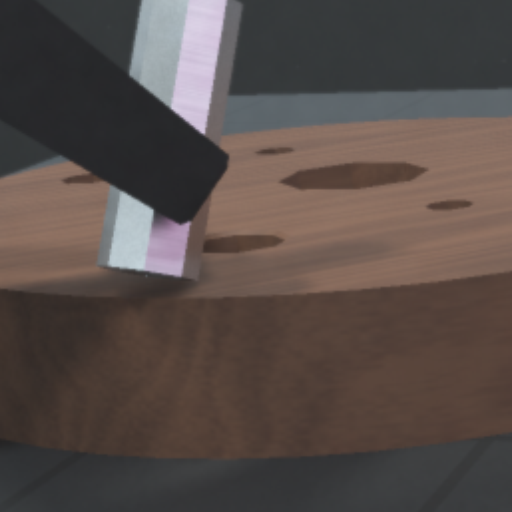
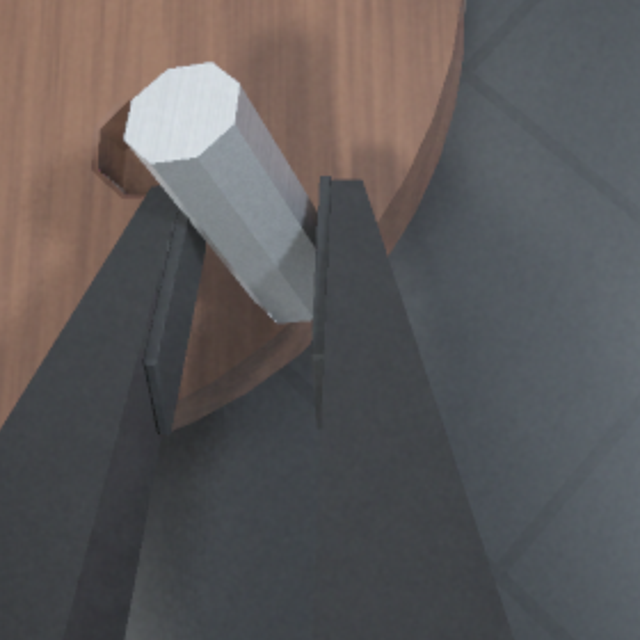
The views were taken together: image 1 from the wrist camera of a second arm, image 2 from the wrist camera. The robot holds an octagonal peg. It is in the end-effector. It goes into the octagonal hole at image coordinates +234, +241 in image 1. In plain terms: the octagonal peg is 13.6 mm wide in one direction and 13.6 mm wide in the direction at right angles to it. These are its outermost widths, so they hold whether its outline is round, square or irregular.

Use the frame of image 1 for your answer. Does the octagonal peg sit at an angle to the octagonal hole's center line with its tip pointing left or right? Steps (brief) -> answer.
Tip at [147, 273]
30 mm back along its center line: [180, 71]
If it were straight, that would be at [128, 68]
The difference has a component of 50.9 px right
At about 7.0 px/mm, that's 50.9 / 7.0 = 7.3 mm
Its tail end leans asin(7.3 / 30) = 14° that way, so its tip points left
=> Left

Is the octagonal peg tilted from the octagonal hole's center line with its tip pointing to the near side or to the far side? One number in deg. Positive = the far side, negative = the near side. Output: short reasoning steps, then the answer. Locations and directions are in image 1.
If it were straight, the octagonal peg would be seen about 78° from end-on
It's seen about 93° from end-on
Its tail end leans 93 - 78 = 15° to the far side, so its tip points to the near side
=> -15

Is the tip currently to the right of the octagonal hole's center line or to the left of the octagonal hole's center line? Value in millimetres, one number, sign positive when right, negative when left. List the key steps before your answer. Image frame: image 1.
Tip at [147, 273], octagonal hole at [234, 241]
Gap along the axis ≈ 2.8 mm
Pushed straight in, it lands at [148, 292]
Its miss has a component of 89.9 px left
Scale that way ≈ 6.62 px/mm
Offset = 89.9 / 6.62 = 13.6 mm
=> -13.6

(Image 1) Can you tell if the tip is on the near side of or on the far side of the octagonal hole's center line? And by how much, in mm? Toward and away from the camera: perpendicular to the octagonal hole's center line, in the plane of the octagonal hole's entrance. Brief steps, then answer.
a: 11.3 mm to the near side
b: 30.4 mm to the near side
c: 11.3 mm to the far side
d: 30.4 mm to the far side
Image 1: tip at [147, 273], octagonal hole at [234, 241]
Image 2: tip at [299, 279], octagonal hole at [146, 144]
Let g be the gap along the axis, d the offset away from image 1's camera, and s the offset to the right in image 1
s ≈ -13.6 mm
In image 1 it looks -3.5 mm out along the axis: 0.98 g + 0.2 d = -3.5
In image 2 it looks -29.1 mm out along the axis: 0.41 g + 0.81 d + 0.41 s = -29.1
Solving: g = 2.6 mm, d = -30.4 mm
=> b
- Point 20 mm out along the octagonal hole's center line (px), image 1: [224, 118]
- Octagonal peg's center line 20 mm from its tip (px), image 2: [249, 208]
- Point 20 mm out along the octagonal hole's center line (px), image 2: [103, 102]
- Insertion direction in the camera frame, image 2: [0.08, 0.28, 0.96]
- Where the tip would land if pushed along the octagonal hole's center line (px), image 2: [302, 282]

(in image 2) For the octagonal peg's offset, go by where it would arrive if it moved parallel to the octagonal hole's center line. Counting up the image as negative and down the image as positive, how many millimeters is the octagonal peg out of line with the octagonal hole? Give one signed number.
+21.9 mm

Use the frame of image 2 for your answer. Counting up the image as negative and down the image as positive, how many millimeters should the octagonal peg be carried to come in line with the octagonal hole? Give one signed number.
-21.9 mm

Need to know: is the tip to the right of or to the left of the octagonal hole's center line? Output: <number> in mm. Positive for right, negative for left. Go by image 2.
25.0

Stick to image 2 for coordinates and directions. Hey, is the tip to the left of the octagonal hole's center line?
No
